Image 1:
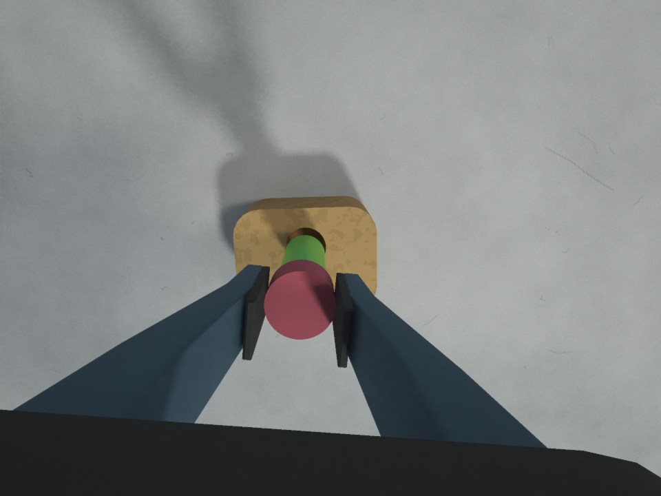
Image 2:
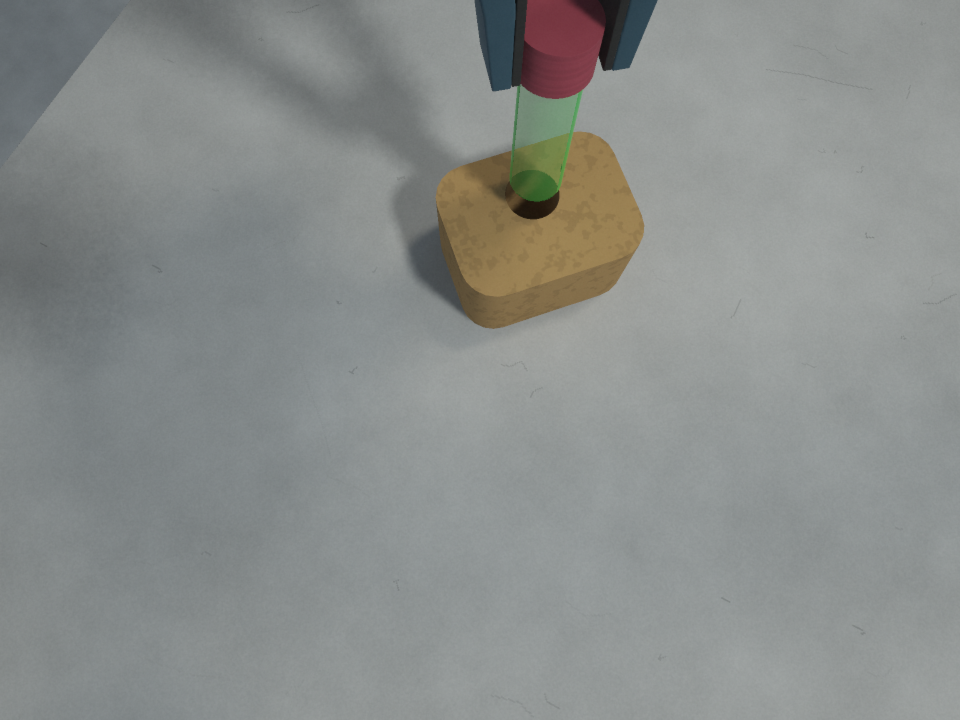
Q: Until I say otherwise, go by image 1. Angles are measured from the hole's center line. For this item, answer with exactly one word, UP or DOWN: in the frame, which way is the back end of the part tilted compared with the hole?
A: UP
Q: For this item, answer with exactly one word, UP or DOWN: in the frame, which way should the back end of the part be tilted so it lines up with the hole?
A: DOWN
